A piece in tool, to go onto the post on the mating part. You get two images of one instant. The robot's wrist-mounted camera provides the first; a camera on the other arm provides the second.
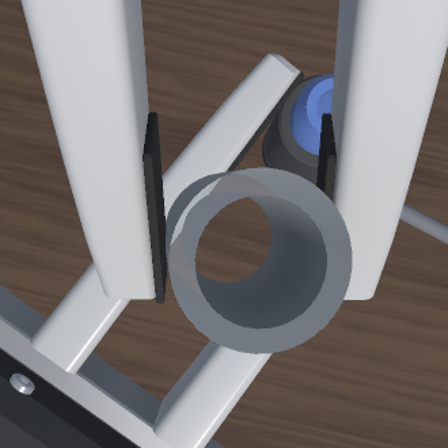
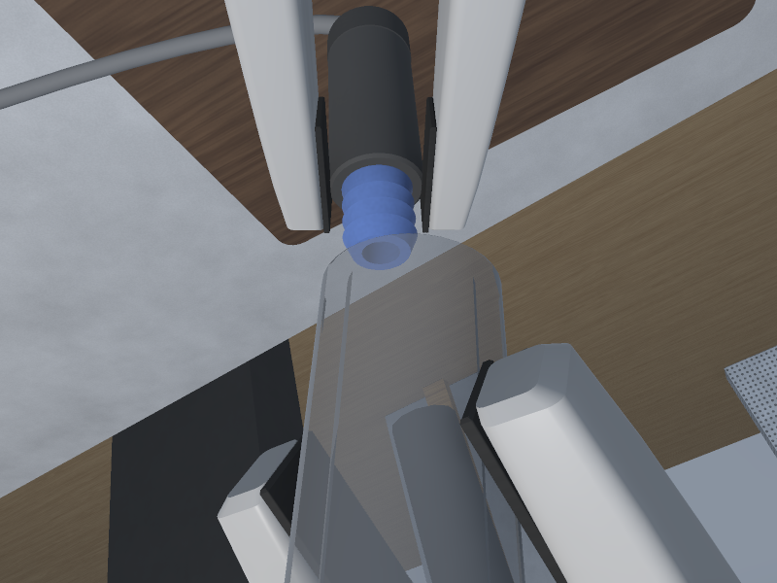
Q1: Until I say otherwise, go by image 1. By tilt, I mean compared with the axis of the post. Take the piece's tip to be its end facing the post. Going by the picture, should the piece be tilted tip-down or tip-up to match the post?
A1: tip-down

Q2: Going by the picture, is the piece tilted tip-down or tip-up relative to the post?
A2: tip-up

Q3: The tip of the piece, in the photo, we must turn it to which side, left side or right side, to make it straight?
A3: right

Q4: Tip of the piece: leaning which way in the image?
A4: Left

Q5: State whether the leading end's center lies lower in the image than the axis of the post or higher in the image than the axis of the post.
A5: lower

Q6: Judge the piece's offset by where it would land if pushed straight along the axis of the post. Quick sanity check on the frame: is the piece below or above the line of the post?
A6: Below
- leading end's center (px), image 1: (226,237)
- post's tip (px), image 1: (334,107)
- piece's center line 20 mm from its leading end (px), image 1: (238,246)
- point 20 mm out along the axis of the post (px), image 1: (353,85)
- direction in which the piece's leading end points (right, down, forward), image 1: [-0.10, -0.23, 0.97]
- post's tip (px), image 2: (381,253)
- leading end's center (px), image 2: (411,289)
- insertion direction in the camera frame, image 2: [-0.05, -0.84, 0.54]
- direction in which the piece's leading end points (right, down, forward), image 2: [0.04, -0.82, 0.57]
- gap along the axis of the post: 28.8 mm
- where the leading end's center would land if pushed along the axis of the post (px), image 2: (395,110)
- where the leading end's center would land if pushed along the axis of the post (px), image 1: (222,242)

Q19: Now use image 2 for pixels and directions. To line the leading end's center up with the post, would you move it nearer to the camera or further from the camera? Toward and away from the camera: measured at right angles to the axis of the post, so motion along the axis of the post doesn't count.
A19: further
